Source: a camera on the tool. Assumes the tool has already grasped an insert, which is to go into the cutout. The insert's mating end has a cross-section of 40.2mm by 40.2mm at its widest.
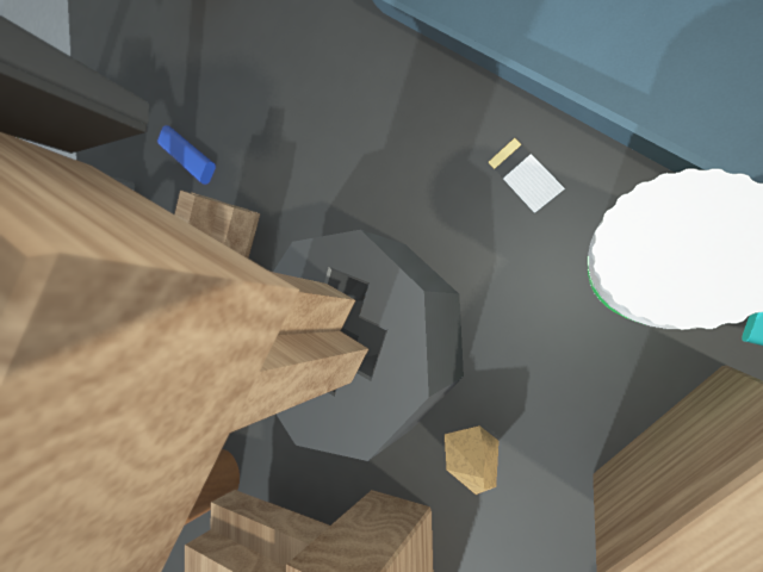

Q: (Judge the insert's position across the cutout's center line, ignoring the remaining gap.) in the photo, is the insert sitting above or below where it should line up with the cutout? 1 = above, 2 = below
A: 2
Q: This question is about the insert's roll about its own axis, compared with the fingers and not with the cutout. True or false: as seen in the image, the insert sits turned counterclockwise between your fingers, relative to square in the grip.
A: False
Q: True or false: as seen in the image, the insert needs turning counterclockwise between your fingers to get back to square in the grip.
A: True
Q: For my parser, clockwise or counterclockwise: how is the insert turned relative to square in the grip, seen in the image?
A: clockwise
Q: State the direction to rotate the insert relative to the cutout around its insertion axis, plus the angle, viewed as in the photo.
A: counterclockwise, 7°
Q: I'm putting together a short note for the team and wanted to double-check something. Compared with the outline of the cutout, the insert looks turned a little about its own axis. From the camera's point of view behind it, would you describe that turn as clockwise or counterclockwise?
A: Clockwise
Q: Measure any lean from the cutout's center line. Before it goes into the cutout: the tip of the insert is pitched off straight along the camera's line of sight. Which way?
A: Away from the lens
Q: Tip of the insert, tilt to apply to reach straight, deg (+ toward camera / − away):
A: 12°
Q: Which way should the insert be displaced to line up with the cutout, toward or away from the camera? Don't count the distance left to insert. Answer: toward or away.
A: toward
